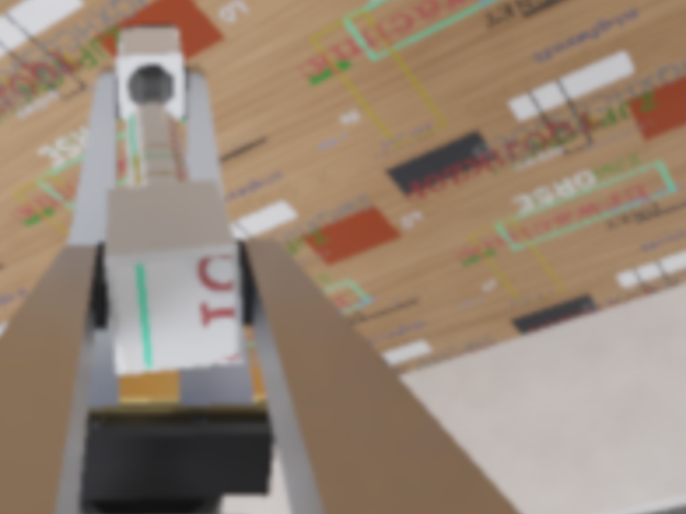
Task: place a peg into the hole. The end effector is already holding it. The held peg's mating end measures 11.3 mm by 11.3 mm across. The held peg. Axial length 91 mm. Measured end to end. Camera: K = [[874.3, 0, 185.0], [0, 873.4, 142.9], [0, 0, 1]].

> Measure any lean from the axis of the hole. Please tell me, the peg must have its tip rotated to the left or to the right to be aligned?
To the right.
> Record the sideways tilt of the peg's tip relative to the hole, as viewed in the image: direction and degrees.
Left, 2°
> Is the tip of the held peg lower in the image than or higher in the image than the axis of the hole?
Lower
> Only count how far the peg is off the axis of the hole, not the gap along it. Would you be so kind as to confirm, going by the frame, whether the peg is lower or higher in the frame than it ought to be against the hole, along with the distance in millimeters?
Lower, 5 mm
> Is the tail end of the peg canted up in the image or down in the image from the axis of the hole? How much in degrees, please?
Up, 1 deg
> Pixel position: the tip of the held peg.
(151, 127)
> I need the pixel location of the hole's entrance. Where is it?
(151, 87)
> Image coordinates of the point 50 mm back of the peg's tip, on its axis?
(161, 203)
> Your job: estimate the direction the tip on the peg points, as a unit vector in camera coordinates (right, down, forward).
[-0.07, -0.29, 0.96]
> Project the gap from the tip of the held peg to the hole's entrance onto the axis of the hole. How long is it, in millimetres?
Can't tell exactly from nearly end-on: roughly 12 to 35 mm. A look from the side would help.
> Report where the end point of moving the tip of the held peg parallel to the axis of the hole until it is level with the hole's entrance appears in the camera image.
(150, 106)
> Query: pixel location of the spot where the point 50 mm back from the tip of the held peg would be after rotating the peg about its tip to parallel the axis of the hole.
(152, 210)
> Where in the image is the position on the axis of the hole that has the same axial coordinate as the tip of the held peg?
(151, 107)
